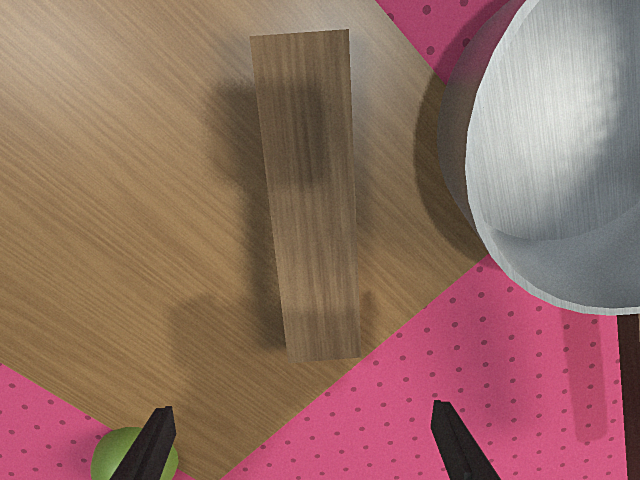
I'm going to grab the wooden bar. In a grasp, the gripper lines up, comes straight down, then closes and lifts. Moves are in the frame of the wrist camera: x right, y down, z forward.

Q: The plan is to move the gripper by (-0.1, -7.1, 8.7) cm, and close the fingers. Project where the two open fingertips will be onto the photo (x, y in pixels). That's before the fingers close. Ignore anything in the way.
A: (233, 211) and (384, 211)

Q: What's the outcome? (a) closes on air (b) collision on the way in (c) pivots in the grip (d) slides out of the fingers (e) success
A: e
